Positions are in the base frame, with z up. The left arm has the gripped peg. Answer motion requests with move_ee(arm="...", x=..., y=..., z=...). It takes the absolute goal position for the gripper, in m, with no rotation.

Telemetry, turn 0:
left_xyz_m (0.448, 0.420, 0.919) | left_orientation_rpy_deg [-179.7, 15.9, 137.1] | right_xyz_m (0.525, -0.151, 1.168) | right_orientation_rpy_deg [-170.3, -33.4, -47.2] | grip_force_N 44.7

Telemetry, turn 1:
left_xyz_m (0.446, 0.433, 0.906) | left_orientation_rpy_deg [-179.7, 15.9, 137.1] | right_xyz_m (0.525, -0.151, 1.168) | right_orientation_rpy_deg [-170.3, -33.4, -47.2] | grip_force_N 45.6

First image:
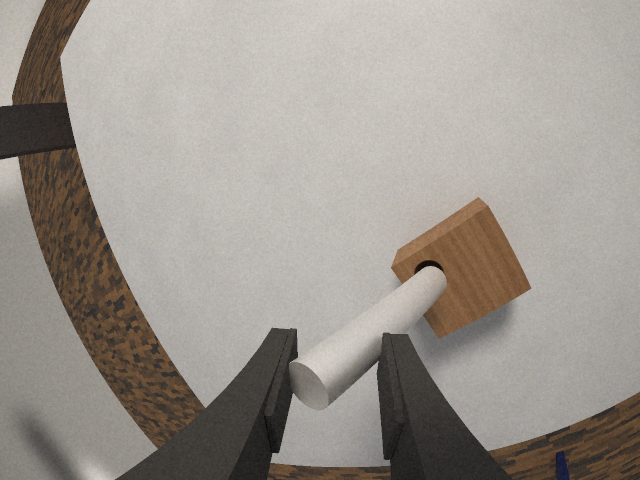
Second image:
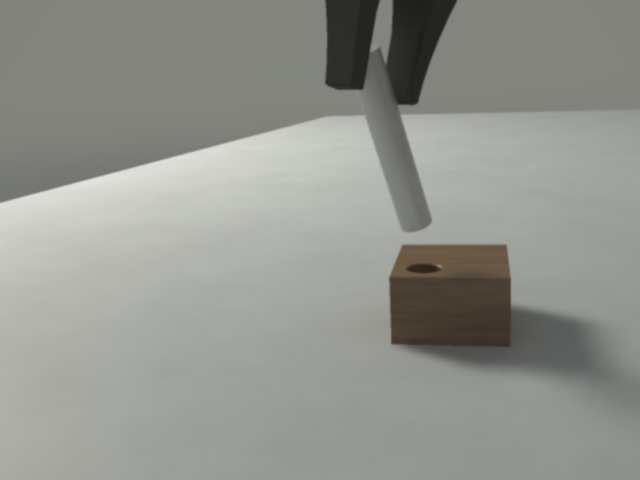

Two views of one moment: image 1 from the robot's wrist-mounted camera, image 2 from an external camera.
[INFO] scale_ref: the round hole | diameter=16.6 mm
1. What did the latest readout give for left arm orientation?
[-179.7, 15.9, 137.1]

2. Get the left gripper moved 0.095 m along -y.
move_ee(arm="left", x=0.446, y=0.338, z=0.906)

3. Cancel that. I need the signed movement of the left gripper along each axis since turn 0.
(-0.002, 0.013, -0.013)
